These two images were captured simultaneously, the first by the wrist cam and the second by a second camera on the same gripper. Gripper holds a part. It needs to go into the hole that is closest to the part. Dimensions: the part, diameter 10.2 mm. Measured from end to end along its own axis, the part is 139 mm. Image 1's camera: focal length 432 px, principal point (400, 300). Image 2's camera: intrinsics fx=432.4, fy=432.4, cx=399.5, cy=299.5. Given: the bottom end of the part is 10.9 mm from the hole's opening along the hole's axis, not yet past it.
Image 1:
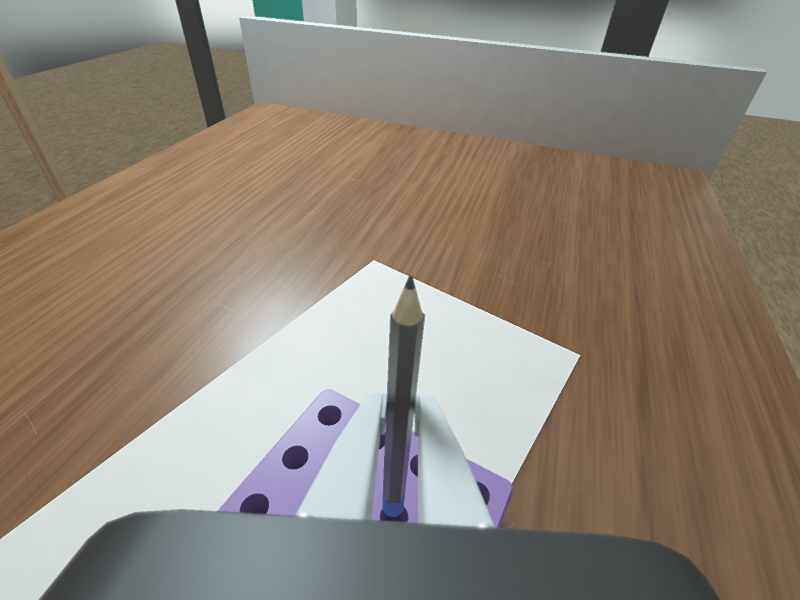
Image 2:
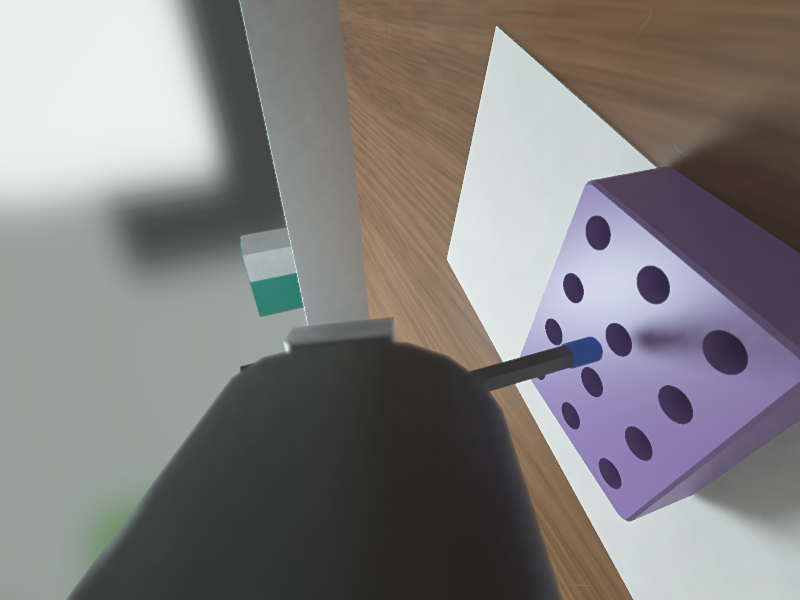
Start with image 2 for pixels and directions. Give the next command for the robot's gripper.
It's lined up and straight, so push it straight in.
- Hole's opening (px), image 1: (394, 516)
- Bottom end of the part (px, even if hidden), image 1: (392, 506)
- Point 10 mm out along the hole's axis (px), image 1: (394, 507)
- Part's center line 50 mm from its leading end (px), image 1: (397, 451)
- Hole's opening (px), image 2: (618, 339)
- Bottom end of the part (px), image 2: (595, 348)
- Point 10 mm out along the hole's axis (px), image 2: (597, 345)
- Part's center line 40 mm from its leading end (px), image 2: (506, 373)
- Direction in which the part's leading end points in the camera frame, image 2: [0.95, -0.21, 0.25]
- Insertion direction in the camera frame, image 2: [0.94, -0.22, 0.24]
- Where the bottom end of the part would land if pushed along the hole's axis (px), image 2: (617, 341)
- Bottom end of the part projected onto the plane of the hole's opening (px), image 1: (392, 516)
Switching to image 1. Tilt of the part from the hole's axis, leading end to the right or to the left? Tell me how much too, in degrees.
Left, 1 deg
